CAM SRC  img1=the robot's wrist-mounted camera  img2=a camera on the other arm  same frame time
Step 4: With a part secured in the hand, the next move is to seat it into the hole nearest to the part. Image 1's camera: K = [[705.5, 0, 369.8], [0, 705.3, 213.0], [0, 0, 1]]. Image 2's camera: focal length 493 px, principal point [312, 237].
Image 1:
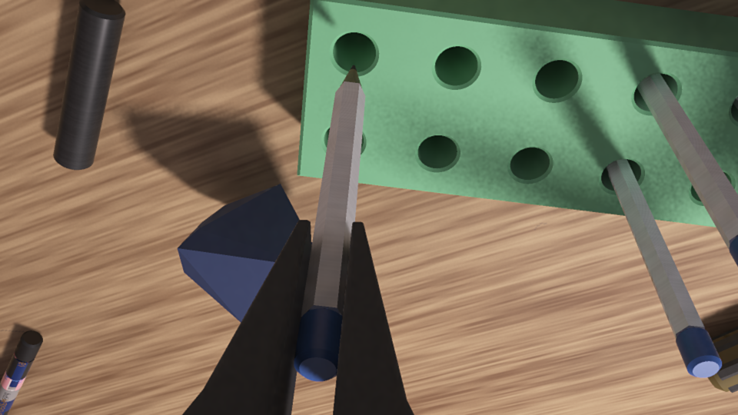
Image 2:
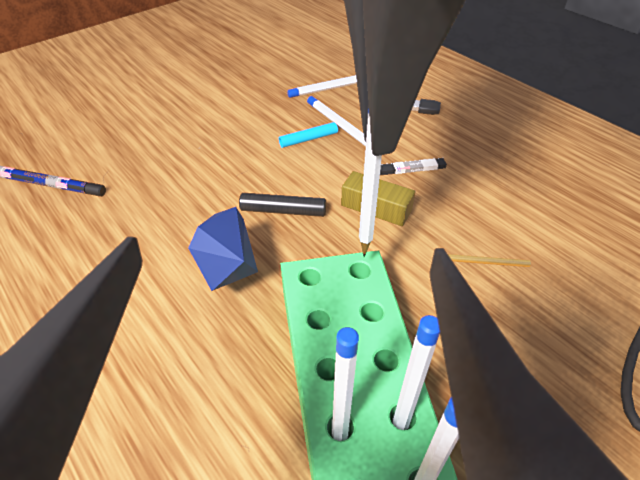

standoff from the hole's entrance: 11.6 mm
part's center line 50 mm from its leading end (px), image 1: [341, 165]
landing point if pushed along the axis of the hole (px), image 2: [362, 269]
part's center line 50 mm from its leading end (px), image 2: [369, 194]
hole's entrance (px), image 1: [354, 54]
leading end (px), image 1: [353, 66]
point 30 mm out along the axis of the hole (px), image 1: [348, 103]
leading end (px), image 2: [364, 257]
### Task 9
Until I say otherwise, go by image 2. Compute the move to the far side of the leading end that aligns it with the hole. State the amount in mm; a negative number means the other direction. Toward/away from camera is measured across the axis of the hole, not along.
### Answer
-0.3
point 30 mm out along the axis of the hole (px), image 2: [363, 235]
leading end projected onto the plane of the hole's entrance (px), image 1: [355, 48]
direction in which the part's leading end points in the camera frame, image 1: [0.04, -0.62, 0.79]
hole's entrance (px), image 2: [359, 269]
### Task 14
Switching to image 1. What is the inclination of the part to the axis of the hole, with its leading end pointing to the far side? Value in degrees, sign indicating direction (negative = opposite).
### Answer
0
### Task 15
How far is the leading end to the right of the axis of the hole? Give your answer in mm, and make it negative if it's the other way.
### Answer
0.3
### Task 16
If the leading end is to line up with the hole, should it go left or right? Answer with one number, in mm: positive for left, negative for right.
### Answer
0.3
